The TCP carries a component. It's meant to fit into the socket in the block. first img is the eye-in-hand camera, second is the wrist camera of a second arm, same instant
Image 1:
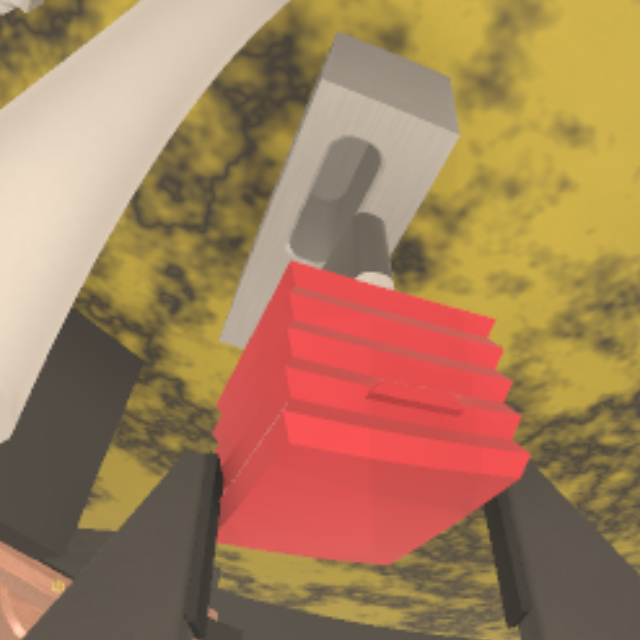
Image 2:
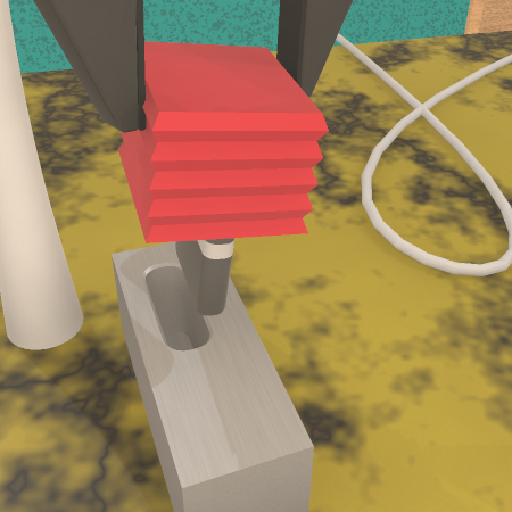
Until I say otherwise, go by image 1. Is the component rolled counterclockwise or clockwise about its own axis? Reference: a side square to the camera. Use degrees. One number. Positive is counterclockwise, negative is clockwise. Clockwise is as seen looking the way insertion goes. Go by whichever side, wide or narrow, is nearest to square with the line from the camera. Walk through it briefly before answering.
Across its tip, its midline runs from (326, 260) to (356, 269)
Square to the camera, that would run from (325, 265) to (357, 264)
So it's rolled about 26° clockwise
Answer: -26
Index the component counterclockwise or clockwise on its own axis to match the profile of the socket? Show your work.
Across its tip, its midline runs from (326, 260) to (356, 269)
Matched to the socket, that would run from (326, 261) to (356, 269)
So it's rolled about 2° clockwise
Answer: Counterclockwise
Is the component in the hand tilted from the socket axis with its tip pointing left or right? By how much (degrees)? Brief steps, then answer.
Tip at (341, 265)
50 mm back along its center line: (349, 491)
If it were straight, that would be at (306, 483)
The difference has a component of 44.3 px right
At about 6.73 px/mm, that's 44.3 / 6.73 = 6.6 mm
Its tail end leans asin(6.6 / 50) = 8° that way, so its tip points left
Answer: Left, 8°
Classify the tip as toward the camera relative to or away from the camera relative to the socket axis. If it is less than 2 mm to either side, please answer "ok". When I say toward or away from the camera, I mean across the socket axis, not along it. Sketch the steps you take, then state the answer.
Image 1: tip at (341, 265), socket at (332, 207)
Image 2: tip at (198, 279), socket at (176, 303)
Let g be the gap along the axis, d the offset away from image 1's camera, and s the offset to the right in image 1
s ≈ 3.9 mm
In image 1 it looks 11.3 mm out along the axis: 0.59 g + 0.81 d - 0.02 s = 11.3
In image 2 it looks 5.5 mm out along the axis: 0.75 g - 0.6 d + 0.27 s = 5.5
Solving: g = 10.8 mm, d = 6.1 mm
Answer: Away
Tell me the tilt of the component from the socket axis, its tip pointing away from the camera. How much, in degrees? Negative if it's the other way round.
-1
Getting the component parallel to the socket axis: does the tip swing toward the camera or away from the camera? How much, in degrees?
Away, 1°
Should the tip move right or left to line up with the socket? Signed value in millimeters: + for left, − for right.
+3.9
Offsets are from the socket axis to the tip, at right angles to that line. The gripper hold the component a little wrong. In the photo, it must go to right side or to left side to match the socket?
Left side
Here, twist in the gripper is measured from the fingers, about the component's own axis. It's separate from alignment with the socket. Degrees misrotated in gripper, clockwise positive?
+22°
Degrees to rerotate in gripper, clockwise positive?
-22°
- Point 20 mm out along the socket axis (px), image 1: (320, 268)
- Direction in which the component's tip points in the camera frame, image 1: [0.00, -0.61, 0.79]
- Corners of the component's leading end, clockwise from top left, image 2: (174, 247), (198, 246), (225, 314), (198, 316)
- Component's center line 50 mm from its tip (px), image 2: (218, 95)
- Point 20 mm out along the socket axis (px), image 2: (171, 242)
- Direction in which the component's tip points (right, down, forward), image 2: [-0.17, 0.84, 0.52]
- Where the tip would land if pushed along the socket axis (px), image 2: (200, 310)
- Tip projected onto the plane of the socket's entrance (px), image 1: (346, 232)
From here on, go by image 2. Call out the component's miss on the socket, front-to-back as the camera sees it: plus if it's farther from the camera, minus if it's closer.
-3.9 mm
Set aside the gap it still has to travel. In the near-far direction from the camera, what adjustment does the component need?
Move it farther from the camera.
